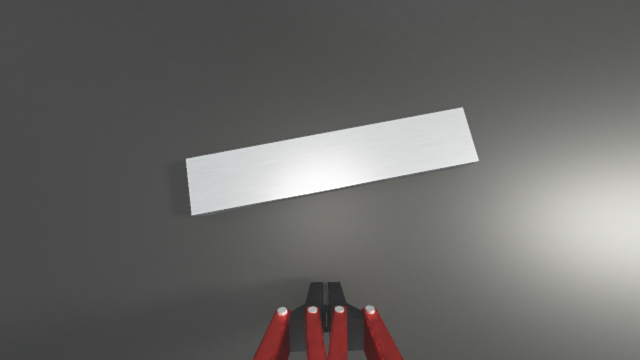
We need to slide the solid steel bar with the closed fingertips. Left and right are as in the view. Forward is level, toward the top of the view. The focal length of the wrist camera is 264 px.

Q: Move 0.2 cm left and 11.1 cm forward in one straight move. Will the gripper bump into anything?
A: Yes.

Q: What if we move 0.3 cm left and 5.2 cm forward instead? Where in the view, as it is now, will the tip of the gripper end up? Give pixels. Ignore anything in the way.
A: (321, 210)

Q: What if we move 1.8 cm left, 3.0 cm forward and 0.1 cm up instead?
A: (296, 244)
